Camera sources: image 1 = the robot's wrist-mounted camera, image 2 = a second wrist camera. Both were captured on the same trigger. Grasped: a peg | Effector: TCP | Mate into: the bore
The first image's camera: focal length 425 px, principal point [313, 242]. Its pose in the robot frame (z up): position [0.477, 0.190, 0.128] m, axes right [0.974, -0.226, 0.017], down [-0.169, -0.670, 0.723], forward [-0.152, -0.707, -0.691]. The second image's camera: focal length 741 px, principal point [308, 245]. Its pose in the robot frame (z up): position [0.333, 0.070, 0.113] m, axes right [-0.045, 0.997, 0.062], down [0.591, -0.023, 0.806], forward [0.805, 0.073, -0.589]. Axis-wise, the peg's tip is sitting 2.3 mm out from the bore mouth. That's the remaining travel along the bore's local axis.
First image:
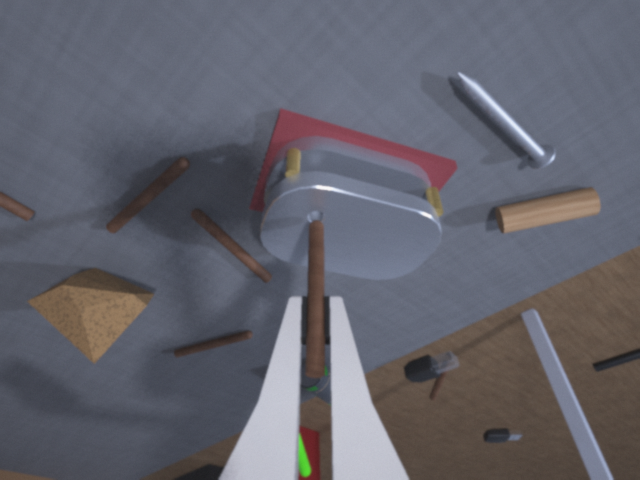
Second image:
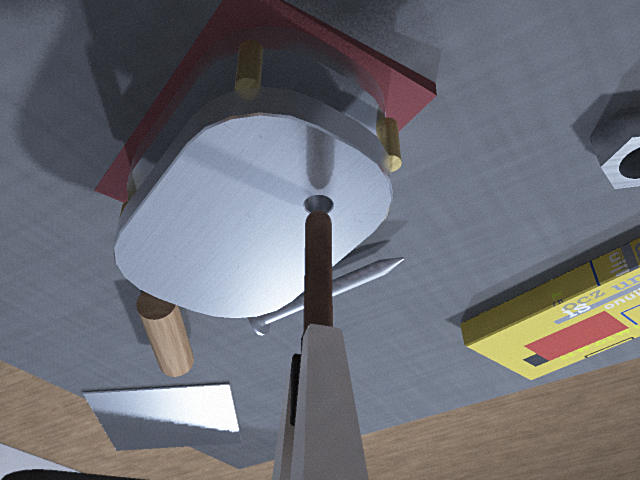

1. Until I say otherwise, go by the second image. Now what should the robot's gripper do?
It's lined up and straight, so slide it straight in.
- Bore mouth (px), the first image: [316, 217]
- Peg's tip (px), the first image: [316, 222]
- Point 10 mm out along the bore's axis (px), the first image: [316, 238]
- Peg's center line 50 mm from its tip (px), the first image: [315, 349]
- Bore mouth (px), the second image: [318, 205]
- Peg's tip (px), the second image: [318, 213]
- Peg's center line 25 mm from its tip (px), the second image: [318, 312]
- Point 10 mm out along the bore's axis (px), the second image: [318, 241]
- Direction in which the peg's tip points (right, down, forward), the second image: [0.01, -0.78, 0.63]
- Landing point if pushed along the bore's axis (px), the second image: [318, 205]
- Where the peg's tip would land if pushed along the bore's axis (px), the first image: [316, 217]
